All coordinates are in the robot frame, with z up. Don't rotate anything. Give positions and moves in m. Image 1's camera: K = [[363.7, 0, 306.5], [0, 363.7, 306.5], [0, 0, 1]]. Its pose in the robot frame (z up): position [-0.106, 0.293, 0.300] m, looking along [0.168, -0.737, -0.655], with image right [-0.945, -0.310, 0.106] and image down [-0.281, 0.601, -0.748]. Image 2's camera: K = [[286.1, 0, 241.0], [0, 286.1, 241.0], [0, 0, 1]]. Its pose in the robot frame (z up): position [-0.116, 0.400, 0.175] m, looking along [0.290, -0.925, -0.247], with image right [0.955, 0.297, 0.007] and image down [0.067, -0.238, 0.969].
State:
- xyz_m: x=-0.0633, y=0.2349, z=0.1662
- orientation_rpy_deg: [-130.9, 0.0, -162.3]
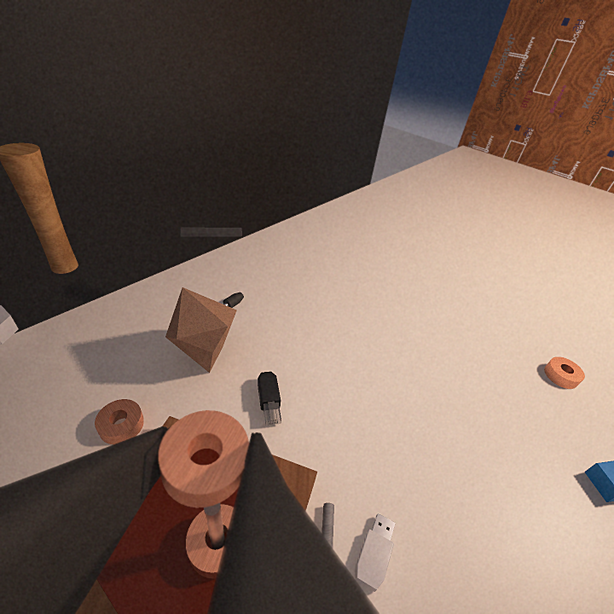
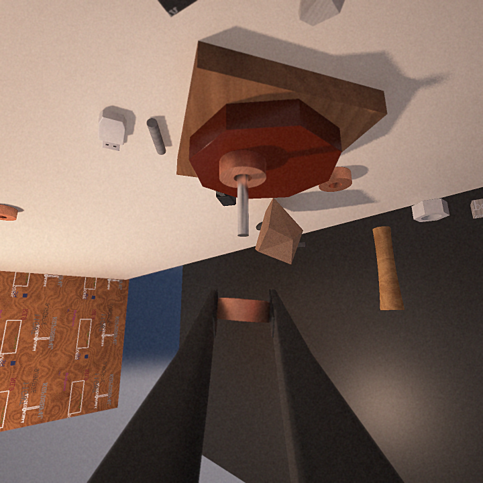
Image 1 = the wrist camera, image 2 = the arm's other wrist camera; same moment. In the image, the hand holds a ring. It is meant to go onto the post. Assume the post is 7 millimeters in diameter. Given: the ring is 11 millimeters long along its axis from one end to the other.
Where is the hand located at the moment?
x=-0.0633, y=0.2349, z=0.1662
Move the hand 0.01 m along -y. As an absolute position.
x=-0.0633, y=0.2249, z=0.1662
